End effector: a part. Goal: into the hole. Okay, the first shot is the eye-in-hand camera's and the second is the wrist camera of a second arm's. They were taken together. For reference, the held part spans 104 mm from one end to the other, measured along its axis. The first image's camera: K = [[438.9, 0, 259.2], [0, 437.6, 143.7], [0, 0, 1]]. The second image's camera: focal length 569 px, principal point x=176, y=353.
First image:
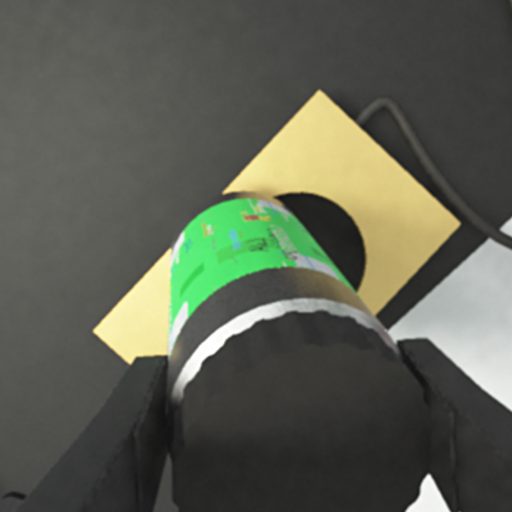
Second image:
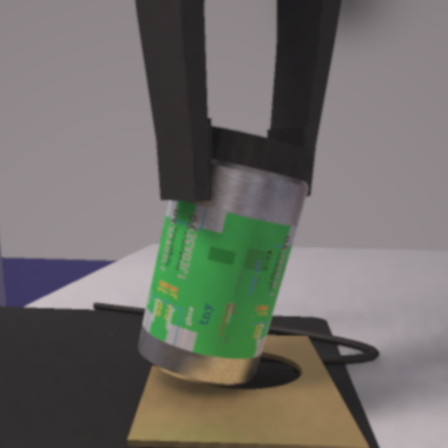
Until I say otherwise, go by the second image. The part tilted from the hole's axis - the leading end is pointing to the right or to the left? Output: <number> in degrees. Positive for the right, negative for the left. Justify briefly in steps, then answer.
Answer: Leading end at x=195, y=362
50 mm back along its center line: x=220, y=261
If it were straight, that would be at x=196, y=258
The difference has a component of 24.1 px to the right
At about 2.18 px/mm, that's 24.1 / 2.18 = 11.1 mm
Its tail end leans asin(11.1 / 50) = 13° that way, so its leading end points to the left
So: -13
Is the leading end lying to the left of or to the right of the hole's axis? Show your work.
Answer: Leading end at x=195, y=362, hole at x=240, y=367
Gap along the axis ≈ 7.4 mm
Pushed straight in, it lands at x=195, y=376
Its miss has a component of 44.9 px to the left
Scale that way ≈ 2.0 px/mm
Offset = 44.9 / 2.0 = 22.4 mm
So: left
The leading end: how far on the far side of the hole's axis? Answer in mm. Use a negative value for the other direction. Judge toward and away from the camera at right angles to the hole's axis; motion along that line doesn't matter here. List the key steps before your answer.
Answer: The second image: leading end at x=195, y=362, hole at x=240, y=367
The first image: leading end at x=238, y=254, hole at x=298, y=259
Let g be the gap along the axis, d the offset away from the second image's camera, and s the offset to the right in the second image
s ≈ -22.4 mm
In the second image it looks 1.9 mm out along the axis: 0.95 g + 0.32 d + 0.01 s = 1.9
In the first image it looks -23.1 mm across the axis (right is positive): 0.91 d + 0.42 s = -23.1
Solving: g = 7.3 mm, d = -15.0 mm
So: -15.0
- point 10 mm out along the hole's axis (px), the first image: x=301, y=266
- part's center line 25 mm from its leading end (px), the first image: x=248, y=281
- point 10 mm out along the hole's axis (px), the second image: x=241, y=349
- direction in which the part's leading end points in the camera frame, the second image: [-0.22, 0.93, 0.31]
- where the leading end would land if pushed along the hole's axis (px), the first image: x=239, y=250
